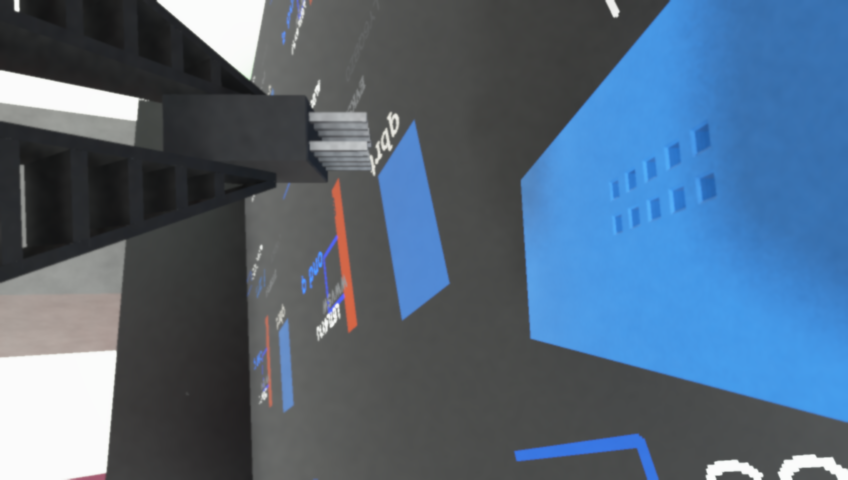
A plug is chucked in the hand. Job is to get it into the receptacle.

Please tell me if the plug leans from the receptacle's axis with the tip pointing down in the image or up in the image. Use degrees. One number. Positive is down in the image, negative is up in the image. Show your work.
Tip at [369, 145]
30 mm back along its center line: [215, 145]
If it were straight, that would be at [218, 149]
The difference has a component of 3.4 px up in the image
At about 5.2 px/mm, that's 3.4 / 5.2 = 0.7 mm
Its rear end leans asin(0.7 / 30) = 1° that way, so its tip points down in the image
Answer: 1
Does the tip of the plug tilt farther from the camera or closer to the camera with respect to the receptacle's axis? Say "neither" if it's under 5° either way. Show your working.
Tip at [369, 145]
30 mm back along its center line: [215, 145]
If it were straight, that would be at [218, 149]
The difference has a component of 2.9 px closer to the camera
At about 2.09 px/mm, that's 2.9 / 2.09 = 1.4 mm
Its rear end leans asin(1.4 / 30) = 3° that way, so its tip points farther from the camera
Answer: neither
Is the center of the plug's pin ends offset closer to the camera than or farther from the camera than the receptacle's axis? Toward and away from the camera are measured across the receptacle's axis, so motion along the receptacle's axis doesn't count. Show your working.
Tip at [369, 145], receptacle at [651, 188]
Gap along the axis ≈ 37.7 mm
Pushed straight in, it lands at [555, 140]
Its miss has a component of 92.2 px farther from the camera
Scale that way ≈ 2.38 px/mm
Offset = 92.2 / 2.38 = 38.7 mm
Answer: Farther
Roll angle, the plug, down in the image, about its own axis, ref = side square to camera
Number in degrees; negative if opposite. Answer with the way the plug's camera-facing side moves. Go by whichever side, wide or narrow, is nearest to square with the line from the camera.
-13
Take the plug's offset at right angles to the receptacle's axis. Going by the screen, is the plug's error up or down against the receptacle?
The error is up on the screen.
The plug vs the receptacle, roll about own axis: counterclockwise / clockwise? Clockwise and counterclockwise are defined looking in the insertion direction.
Clockwise
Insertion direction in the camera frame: [1.00, -0.03, 0.03]
